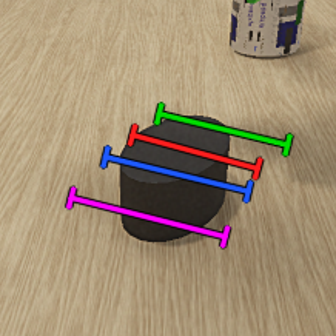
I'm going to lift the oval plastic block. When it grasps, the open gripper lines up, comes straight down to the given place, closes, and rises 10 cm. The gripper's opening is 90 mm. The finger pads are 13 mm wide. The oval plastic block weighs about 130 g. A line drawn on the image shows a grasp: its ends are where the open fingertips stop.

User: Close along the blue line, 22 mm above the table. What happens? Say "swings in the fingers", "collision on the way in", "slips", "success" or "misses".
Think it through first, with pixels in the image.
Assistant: Open fingertips: (105, 156) and (248, 191)
Way in: clear.
The fingers overlap it by 16 mm from their tips.
Width at the pads: 54 mm
Once gripped, the pads press on it head-on.
Weight: about 130 g
Center of mass: (175, 174), 4 mm horizontally from the middle of where it's gripped
The pads can hold that.
Answer: success
